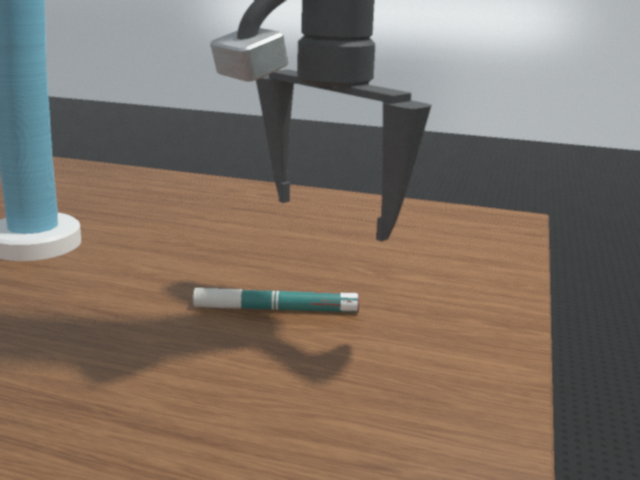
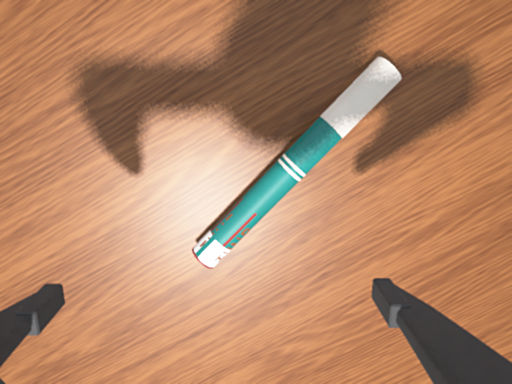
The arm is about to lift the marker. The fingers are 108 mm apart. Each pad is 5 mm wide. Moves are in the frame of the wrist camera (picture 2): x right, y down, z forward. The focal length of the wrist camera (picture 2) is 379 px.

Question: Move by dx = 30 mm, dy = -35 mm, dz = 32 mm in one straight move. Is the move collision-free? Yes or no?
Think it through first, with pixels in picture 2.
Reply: Path of the gripper's tip: [219, 290] to [294, 190]
Height above the table: 85 mm to 46 mm
Nothing is in the way.
Answer: Yes
